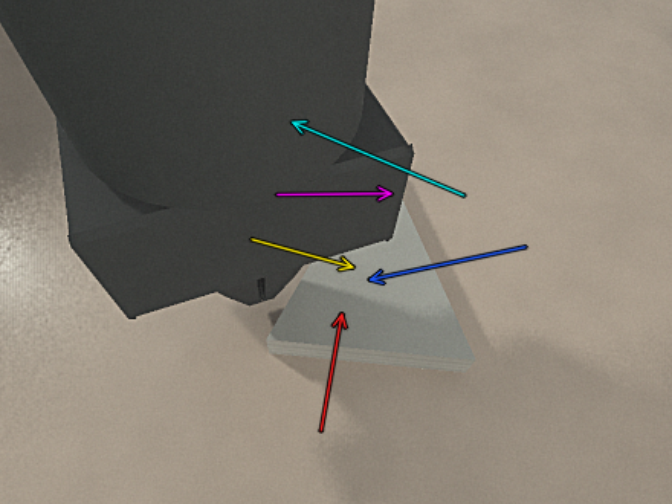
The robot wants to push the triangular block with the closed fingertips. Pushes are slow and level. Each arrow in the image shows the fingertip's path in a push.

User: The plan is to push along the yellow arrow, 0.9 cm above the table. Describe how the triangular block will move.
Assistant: It slides along with almost no turn.
